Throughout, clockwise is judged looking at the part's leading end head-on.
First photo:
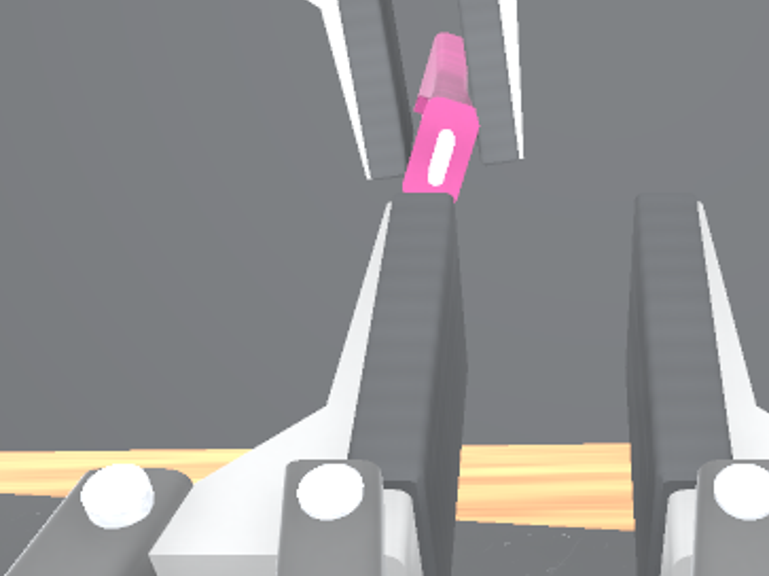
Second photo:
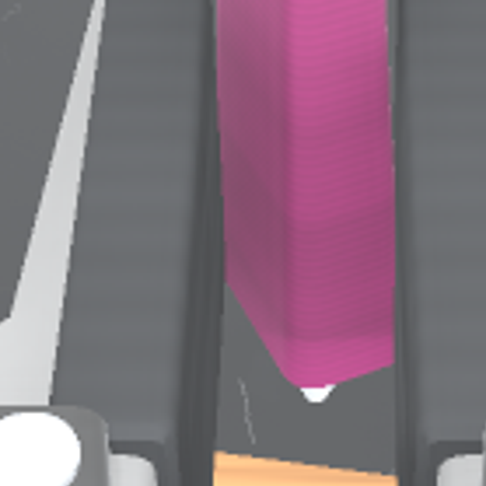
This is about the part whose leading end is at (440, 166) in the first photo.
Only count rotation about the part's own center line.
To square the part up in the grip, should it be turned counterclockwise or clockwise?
Counterclockwise
